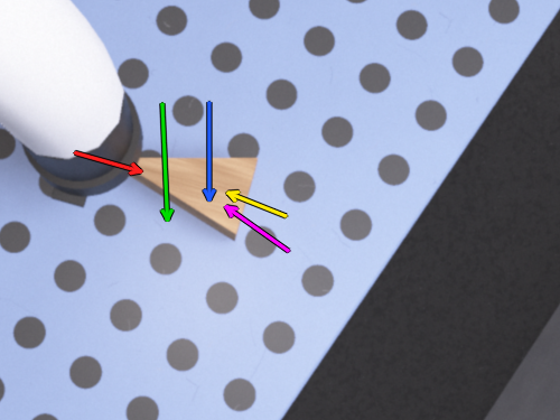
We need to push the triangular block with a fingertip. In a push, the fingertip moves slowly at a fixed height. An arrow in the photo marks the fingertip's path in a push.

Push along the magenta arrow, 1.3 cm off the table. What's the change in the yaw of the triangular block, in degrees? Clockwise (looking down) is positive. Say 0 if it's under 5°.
0
